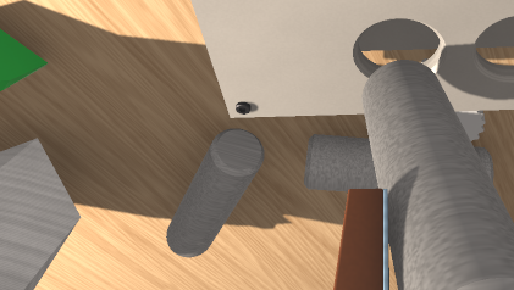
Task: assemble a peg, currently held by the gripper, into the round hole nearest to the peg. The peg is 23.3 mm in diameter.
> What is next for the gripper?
Swing the peg's tail end 8° to the left and 21° further from the camera, pivoting on its tip. Move the peg 7 mm nearer to the camera. Then guide it straight in.
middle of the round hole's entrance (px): (399, 54)
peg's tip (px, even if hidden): (401, 93)
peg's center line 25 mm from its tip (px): (417, 140)
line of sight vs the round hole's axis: 44°

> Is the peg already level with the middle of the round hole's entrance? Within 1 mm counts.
no
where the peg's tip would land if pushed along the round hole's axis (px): (400, 69)
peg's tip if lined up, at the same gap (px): (400, 77)
